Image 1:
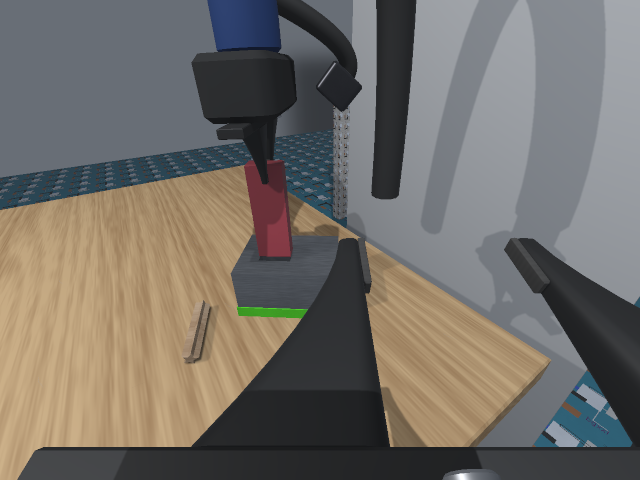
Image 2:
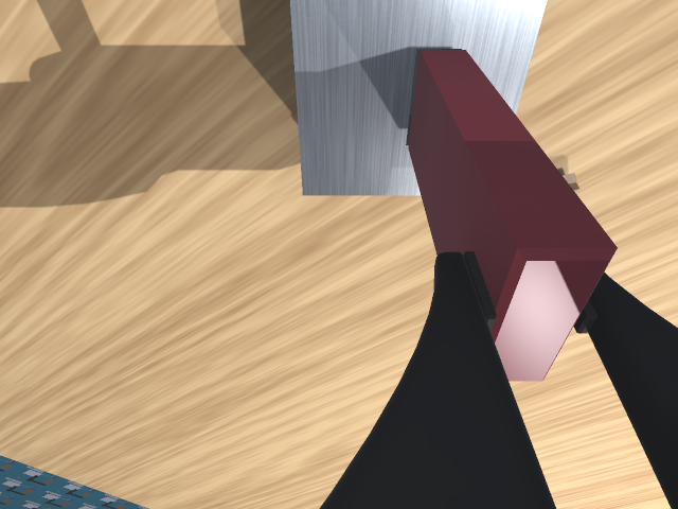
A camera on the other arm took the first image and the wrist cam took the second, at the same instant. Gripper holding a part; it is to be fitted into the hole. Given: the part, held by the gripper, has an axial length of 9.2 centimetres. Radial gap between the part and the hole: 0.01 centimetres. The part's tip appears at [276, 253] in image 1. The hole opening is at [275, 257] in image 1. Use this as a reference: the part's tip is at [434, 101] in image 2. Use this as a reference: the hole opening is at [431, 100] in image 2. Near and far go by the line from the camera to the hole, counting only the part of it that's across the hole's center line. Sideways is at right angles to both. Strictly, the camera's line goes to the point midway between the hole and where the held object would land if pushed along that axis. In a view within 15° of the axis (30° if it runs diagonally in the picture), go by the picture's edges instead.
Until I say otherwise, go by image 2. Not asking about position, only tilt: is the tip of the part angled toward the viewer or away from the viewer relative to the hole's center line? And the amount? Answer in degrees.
1° toward
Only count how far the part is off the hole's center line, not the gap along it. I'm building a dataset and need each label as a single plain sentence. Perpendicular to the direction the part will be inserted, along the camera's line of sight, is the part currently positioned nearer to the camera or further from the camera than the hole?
It is positioned nearer to the camera.
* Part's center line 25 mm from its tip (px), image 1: [273, 231]
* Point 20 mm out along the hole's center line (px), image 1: [273, 240]
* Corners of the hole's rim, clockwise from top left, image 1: [261, 252], [292, 253], [290, 261], [258, 260]
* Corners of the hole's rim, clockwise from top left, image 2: [416, 48], [461, 48], [445, 145], [405, 145]
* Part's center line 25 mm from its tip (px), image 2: [449, 136]
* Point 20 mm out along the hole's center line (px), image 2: [443, 126]
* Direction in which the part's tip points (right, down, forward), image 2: [0.00, -0.66, 0.75]
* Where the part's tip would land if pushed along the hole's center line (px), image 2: [432, 96]
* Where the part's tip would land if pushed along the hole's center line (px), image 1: [276, 256]
